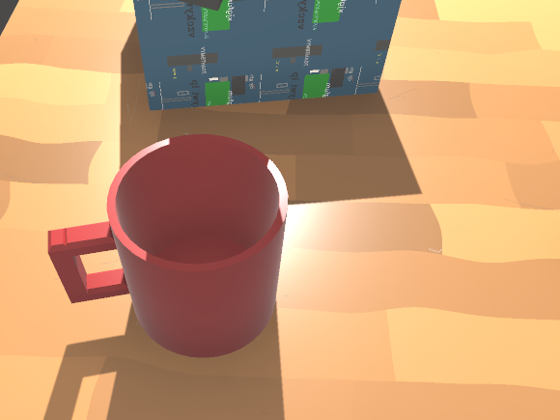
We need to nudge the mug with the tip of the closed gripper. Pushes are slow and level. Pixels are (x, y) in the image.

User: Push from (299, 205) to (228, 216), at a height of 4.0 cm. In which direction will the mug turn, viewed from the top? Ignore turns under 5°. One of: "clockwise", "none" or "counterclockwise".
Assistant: counterclockwise
